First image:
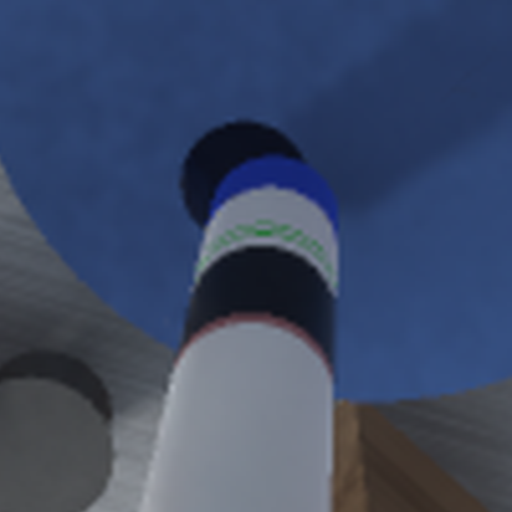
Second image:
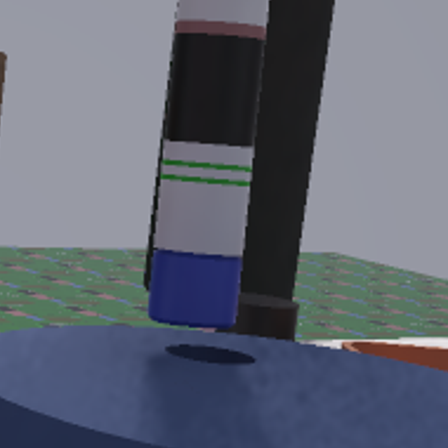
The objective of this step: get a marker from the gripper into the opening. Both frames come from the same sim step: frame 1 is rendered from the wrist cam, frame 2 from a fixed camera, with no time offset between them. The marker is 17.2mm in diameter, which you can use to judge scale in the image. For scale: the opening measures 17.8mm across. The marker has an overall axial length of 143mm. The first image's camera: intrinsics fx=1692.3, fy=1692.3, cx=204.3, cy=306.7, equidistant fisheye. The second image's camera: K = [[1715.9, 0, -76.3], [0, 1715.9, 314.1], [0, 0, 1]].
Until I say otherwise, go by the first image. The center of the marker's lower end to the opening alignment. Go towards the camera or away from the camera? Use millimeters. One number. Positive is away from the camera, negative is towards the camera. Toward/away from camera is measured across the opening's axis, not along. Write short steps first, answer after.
The first image: leading end at (275, 214), opening at (244, 183)
The second image: leading end at (190, 323), opening at (210, 354)
Let g be the gap along the axis, d the offset away from the first image's camera, and s the offset to the right in the first image
s ≈ 4.4 mm
In the first image it looks 3.9 mm out along the axis: 0.26 g + 0.96 d - 0.03 s = 3.9
In the second image it looks 5.5 mm out along the axis: 0.98 g + 0.1 d - 0.15 s = 5.5
Solving: g = 6.0 mm, d = 2.6 mm
So: -2.6
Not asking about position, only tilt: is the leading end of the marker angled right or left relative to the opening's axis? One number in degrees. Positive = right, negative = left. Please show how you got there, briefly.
Leading end at (275, 214)
50 mm back along its center line: (255, 367)
If it were straight, that would be at (274, 343)
The difference has a component of 18.3 px left
At about 9.26 px/mm, that's 18.3 / 9.26 = 2.0 mm
Its back end leans asin(2.0 / 50) = 2° that way, so its leading end points right
So: 2
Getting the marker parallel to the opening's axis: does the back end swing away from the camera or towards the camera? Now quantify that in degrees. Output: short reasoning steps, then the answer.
Leading end at (275, 214)
50 mm back along its center line: (255, 367)
If it were straight, that would be at (274, 343)
The difference has a component of 25.5 px away from the camera
At about 8.66 px/mm, that's 25.5 / 8.66 = 2.9 mm
Its back end leans asin(2.9 / 50) = 3° that way, so its leading end points towards the camera
So: towards, 3°
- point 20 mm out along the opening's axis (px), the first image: (241, 224)
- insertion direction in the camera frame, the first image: [0.04, -0.33, 0.94]
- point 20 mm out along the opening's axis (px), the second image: (223, 254)
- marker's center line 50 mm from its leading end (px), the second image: (216, 65)
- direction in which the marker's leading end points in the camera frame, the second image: [-0.08, 0.99, 0.11]
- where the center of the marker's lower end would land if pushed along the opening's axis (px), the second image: (186, 353)
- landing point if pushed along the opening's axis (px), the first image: (275, 202)
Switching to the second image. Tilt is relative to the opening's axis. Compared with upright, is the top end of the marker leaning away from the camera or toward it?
away
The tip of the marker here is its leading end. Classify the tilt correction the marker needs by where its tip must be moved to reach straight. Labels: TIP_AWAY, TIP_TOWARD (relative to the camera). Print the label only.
TIP_AWAY
